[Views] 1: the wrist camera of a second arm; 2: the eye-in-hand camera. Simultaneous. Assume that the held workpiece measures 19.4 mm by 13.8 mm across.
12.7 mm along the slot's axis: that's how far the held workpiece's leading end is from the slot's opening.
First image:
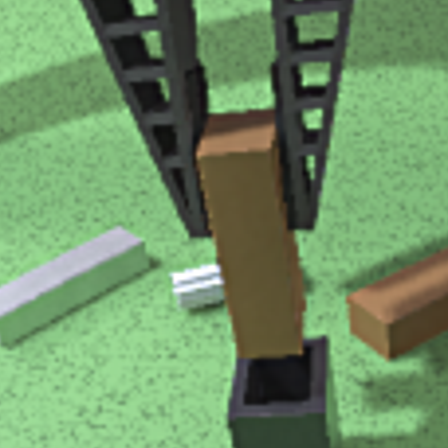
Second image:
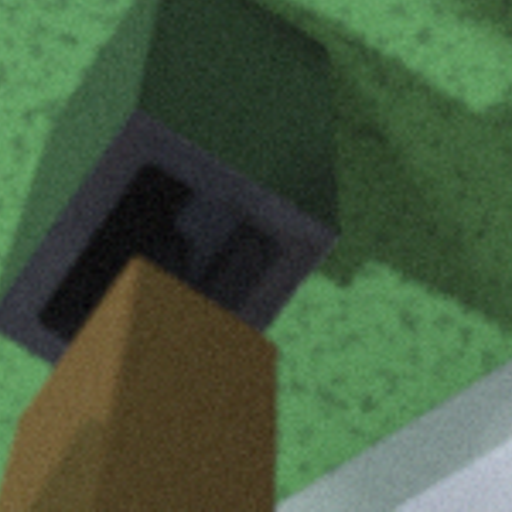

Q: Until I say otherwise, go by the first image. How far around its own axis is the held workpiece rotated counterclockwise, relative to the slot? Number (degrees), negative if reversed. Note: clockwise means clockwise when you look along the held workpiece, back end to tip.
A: 0

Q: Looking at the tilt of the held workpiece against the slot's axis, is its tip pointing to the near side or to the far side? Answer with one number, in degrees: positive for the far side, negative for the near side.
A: 0

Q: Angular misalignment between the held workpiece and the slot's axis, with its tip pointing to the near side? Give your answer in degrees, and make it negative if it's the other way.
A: 0

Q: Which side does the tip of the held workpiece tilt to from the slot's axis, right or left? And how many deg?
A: 0 degrees

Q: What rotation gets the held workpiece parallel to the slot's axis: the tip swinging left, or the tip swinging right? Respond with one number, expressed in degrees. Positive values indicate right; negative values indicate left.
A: 0

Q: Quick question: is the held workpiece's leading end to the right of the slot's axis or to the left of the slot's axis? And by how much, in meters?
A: Right, 0.0003 m
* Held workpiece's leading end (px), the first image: (273, 328)
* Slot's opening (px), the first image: (279, 373)
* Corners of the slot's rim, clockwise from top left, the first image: (250, 348), (313, 344), (310, 401), (242, 405)
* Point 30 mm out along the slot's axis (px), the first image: (260, 263)
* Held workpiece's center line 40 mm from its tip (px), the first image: (244, 166)
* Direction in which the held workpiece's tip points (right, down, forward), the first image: [0.09, 0.78, 0.62]
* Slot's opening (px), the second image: (157, 284)
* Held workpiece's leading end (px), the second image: (146, 385)
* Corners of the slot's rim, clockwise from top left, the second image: (146, 158), (287, 246), (167, 404), (31, 320)
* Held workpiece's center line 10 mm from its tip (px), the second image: (130, 483)
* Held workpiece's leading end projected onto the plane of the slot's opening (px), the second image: (160, 284)
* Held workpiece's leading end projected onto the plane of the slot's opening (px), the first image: (280, 373)

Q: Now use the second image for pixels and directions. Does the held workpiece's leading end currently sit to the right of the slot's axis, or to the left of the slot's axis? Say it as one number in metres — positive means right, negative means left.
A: 0.0004
